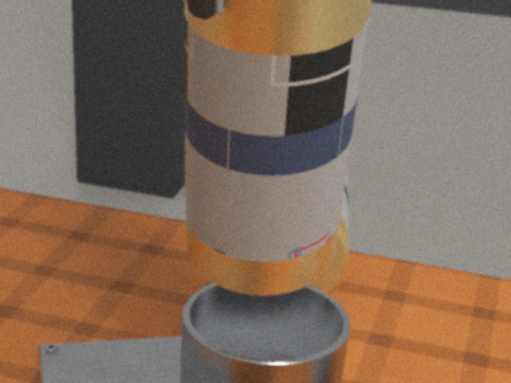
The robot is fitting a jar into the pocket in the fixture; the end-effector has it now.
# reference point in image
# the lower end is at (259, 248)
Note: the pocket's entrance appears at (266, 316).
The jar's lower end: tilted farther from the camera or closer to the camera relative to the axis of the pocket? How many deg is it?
farther, 13°
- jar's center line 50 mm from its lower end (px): (267, 135)
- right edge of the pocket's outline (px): (343, 323)
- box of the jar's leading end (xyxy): [191, 206, 328, 295]
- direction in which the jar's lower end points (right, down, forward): [0.03, 0.68, 0.73]
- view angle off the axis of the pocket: 59°
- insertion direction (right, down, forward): [-0.02, 0.82, 0.57]
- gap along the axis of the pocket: 28.7 mm
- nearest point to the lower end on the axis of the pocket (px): (272, 251)
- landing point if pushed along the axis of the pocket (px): (253, 313)
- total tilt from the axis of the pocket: 13°
